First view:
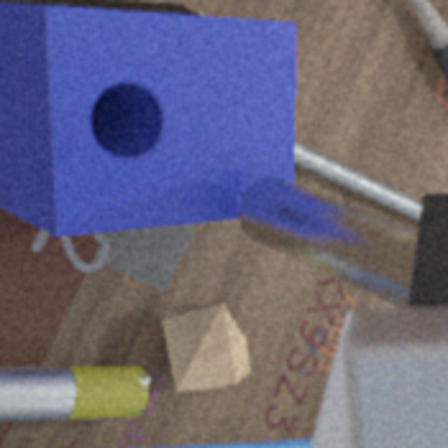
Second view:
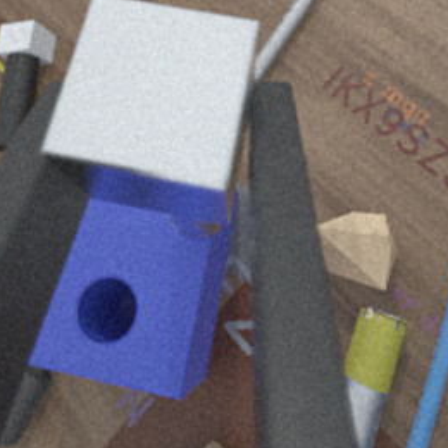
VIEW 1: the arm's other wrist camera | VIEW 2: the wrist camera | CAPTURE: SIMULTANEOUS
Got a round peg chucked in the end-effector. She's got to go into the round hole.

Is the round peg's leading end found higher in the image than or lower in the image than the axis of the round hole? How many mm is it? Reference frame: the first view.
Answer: lower, 10.8 mm
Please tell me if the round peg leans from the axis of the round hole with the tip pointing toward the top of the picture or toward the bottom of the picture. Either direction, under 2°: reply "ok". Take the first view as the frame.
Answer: up
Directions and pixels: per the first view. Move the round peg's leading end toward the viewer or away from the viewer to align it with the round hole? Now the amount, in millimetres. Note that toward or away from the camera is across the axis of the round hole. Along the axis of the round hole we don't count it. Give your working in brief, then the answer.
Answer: The first view: tip at (264, 208), round hole at (129, 121)
The second view: tip at (198, 209), round hole at (106, 310)
Let g be the gap along the axis, d the offset away from the first view's camera, and s the offset downward in the first view
s ≈ 10.8 mm
In the first view it looks 35.6 mm out along the axis: 0.41 g + 0.91 d - 0.05 s = 35.6
In the second view it looks -24.9 mm out along the axis: 0.27 g - 0.51 d - 0.82 s = -24.9
Solving: g = 8.4 mm, d = 35.9 mm
=> toward, 35.9 mm
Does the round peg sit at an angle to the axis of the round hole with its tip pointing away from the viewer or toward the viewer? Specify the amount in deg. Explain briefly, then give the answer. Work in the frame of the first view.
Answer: If it were straight, the round peg would be seen about 33° from end-on
It's seen about 38° from end-on
Its tail end leans 38 - 33 = 5° away from the viewer, so its tip points toward the viewer
=> toward, 5°
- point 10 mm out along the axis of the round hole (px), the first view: (148, 126)
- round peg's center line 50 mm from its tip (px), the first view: (395, 263)
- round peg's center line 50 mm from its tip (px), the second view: (184, 168)
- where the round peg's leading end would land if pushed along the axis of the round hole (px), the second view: (202, 212)
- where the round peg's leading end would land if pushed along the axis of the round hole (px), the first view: (248, 202)
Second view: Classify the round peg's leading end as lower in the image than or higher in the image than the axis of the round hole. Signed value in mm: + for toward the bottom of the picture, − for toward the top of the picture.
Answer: -26.5
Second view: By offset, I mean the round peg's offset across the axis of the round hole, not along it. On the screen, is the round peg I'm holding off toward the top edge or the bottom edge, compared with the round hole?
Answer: top
